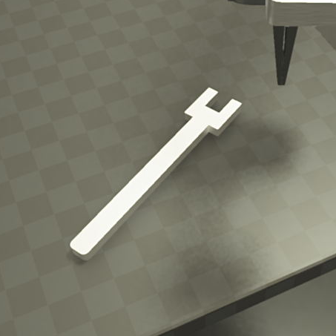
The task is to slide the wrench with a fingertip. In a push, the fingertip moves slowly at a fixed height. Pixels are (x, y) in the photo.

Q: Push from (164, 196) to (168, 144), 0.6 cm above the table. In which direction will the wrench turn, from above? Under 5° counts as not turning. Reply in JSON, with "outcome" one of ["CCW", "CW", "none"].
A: {"outcome": "none"}
